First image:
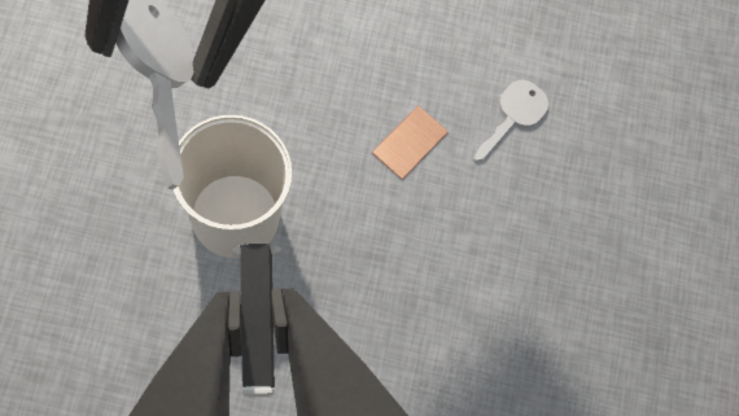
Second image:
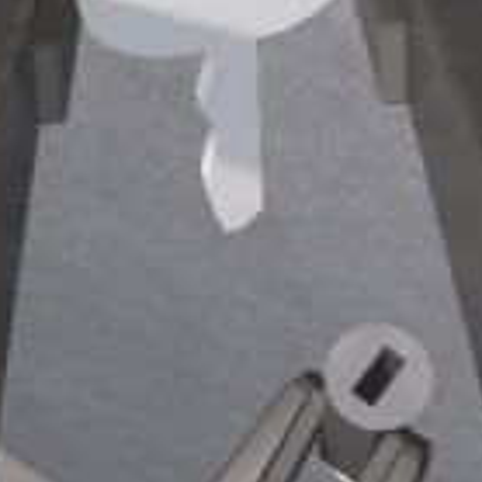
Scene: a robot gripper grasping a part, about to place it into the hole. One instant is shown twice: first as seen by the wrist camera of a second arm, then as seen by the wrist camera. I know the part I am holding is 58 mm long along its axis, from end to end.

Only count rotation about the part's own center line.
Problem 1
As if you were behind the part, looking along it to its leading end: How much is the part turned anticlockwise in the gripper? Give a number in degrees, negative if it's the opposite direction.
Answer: 13

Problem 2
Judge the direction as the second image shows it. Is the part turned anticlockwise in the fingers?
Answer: Yes

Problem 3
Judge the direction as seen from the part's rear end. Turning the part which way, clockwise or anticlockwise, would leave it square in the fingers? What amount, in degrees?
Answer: Clockwise, 13°

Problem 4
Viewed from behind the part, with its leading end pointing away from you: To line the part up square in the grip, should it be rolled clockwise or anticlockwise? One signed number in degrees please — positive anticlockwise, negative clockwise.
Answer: -13

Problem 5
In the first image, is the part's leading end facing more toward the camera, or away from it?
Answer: Toward
